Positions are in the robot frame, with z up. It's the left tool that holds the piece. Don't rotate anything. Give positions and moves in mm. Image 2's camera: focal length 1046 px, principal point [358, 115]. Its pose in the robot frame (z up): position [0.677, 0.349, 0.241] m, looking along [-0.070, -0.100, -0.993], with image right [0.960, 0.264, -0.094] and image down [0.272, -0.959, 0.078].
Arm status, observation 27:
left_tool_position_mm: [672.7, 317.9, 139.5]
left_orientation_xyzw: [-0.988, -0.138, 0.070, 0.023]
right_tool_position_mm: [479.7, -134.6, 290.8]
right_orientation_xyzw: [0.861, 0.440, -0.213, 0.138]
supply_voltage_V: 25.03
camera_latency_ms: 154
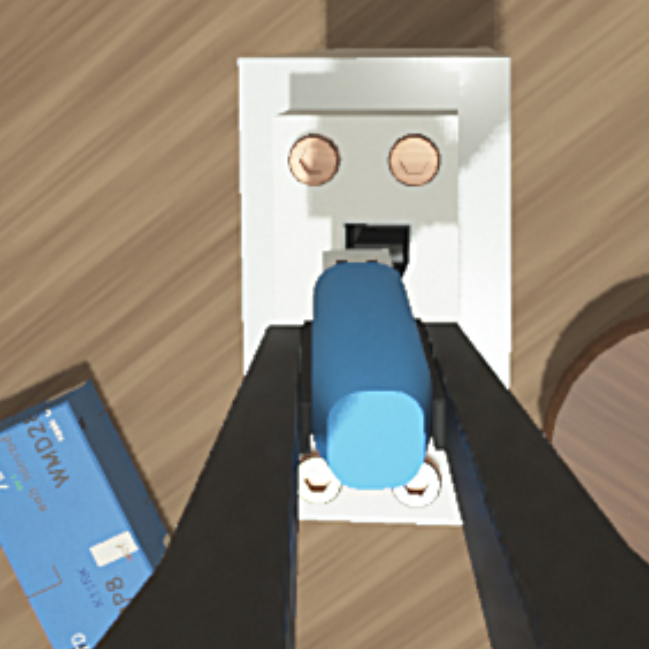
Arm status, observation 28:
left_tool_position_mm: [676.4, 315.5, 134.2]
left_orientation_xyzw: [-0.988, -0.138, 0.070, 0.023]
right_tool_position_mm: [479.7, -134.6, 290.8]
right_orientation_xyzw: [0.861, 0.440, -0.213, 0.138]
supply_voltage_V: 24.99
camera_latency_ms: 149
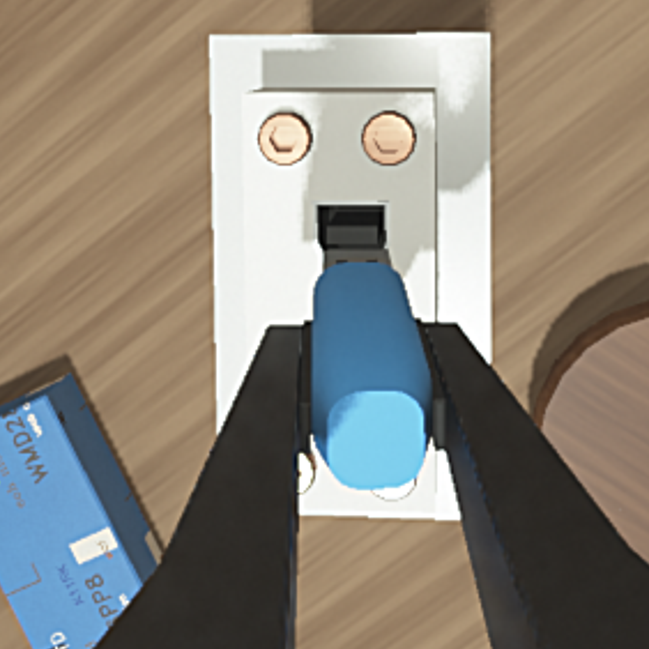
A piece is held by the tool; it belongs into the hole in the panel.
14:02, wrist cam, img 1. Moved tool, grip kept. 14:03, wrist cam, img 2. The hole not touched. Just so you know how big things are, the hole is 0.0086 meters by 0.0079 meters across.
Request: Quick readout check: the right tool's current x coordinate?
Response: 479.7 mm
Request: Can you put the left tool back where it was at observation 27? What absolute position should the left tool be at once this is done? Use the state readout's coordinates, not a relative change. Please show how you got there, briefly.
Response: Now at [676.4, 315.5, 134.2]
Move by [-3.7, 2.4, 5.3]
x: 676.4 - 3.7 = 672.7
y: 315.5 + 2.4 = 317.9
z: 134.2 + 5.3 = 139.5
Answer: [672.7, 317.9, 139.5]
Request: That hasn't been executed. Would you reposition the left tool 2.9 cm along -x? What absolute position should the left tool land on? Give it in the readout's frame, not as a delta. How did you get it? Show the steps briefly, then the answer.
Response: Now at [676.4, 315.5, 134.2]
Move by [-29.0, 0.0, 0.0]
x: 676.4 - 29.0 = 647.4
y: 315.5 + 0.0 = 315.5
z: 134.2 + 0.0 = 134.2
Answer: [647.4, 315.5, 134.2]
